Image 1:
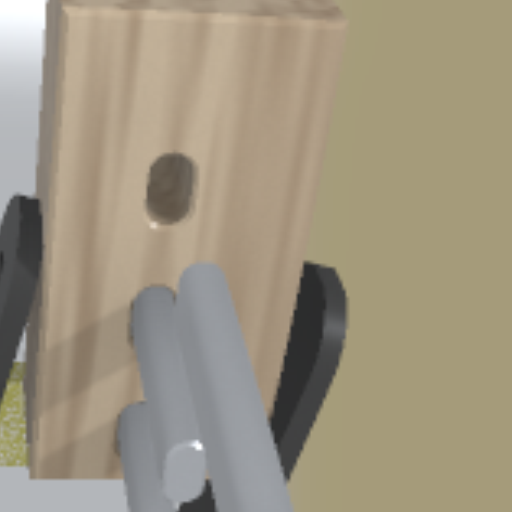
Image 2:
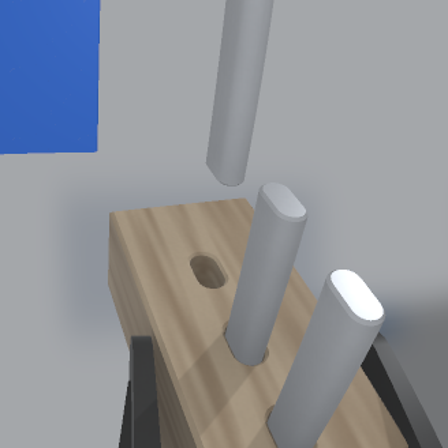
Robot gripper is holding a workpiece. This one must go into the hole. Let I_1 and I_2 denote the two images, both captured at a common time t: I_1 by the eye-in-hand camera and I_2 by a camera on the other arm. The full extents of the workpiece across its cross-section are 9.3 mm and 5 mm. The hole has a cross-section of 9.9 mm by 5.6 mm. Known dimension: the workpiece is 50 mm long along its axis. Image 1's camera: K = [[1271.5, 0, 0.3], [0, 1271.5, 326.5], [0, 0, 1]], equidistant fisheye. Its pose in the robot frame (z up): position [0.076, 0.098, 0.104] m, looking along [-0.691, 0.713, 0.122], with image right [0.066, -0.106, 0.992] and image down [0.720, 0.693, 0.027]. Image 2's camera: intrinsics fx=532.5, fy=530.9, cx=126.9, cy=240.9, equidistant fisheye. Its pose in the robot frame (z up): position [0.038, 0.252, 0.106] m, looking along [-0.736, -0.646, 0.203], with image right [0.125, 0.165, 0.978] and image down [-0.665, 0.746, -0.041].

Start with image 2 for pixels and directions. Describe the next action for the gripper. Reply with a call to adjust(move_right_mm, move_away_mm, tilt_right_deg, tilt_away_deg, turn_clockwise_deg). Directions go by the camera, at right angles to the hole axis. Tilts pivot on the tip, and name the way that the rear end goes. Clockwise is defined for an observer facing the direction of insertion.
adjust(0.0, 0.0, 0, 0, 0)
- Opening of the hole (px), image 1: (170, 192)
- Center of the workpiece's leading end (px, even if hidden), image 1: (198, 296)
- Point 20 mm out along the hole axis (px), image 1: (195, 285)
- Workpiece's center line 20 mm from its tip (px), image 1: (230, 417)
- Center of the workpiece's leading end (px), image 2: (224, 172)
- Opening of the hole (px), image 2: (207, 269)
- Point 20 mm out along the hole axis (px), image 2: (222, 182)
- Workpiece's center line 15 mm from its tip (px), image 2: (236, 91)
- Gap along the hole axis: 22.0 mm
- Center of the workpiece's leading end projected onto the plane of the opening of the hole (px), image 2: (207, 269)
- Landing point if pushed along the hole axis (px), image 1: (170, 192)
